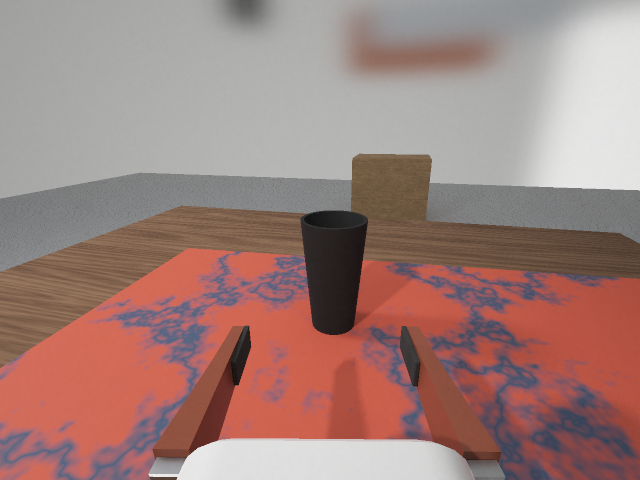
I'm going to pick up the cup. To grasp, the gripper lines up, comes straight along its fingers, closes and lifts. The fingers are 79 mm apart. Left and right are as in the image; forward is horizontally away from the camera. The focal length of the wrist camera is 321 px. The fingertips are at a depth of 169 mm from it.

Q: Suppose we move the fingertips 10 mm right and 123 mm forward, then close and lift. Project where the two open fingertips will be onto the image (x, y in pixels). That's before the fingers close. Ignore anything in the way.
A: [289, 249] and [379, 249]

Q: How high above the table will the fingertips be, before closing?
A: 90 mm

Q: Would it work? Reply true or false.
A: false
